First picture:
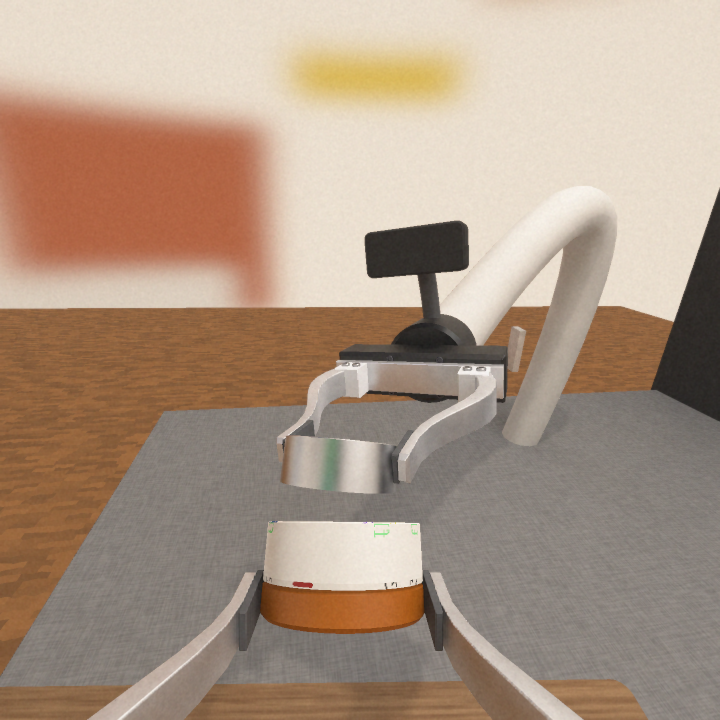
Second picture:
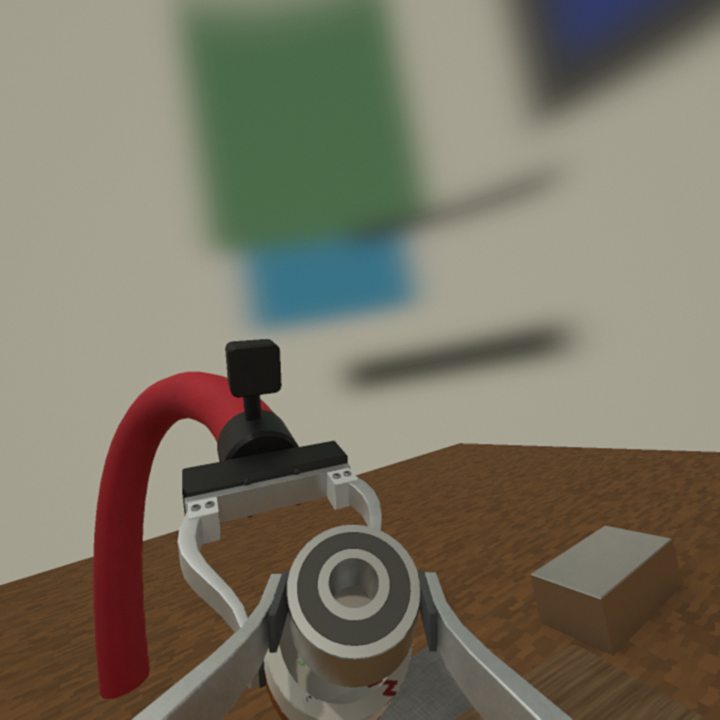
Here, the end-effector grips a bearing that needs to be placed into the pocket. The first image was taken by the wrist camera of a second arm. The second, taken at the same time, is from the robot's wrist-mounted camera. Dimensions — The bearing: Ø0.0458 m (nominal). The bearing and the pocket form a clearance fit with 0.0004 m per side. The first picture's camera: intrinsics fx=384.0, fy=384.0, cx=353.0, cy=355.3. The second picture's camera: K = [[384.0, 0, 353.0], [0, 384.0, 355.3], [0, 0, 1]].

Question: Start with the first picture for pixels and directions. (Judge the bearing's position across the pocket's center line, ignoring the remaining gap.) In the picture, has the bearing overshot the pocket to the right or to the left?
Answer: It has overshot to the left.
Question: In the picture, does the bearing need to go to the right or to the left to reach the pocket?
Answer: It needs to go to the right.
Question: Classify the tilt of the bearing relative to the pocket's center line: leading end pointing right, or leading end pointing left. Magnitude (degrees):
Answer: 4° left
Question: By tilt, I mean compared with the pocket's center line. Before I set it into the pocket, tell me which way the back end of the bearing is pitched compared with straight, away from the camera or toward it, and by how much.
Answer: Toward the camera by 9°
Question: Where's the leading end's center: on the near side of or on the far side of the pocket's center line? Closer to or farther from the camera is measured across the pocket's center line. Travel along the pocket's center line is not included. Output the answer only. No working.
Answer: Far side
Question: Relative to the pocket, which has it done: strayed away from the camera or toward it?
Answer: away
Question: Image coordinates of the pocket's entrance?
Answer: (344, 522)
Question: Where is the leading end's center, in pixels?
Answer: (337, 485)
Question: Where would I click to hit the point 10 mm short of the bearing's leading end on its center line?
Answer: (340, 460)
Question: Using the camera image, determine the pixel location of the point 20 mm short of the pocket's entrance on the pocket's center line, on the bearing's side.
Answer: (345, 468)
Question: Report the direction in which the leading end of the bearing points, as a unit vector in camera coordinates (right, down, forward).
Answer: [-0.09, 0.96, -0.25]
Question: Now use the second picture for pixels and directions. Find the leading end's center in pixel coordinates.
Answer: (353, 610)
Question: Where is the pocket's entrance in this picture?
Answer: (340, 624)
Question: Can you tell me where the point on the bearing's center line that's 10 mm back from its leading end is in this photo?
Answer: (353, 594)
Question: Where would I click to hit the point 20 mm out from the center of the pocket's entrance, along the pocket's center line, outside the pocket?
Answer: (347, 601)
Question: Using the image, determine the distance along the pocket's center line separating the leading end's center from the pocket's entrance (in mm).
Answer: 13
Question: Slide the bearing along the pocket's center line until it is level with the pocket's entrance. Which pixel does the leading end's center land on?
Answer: (348, 624)
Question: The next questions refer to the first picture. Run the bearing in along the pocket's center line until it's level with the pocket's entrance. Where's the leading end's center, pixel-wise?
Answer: (336, 522)
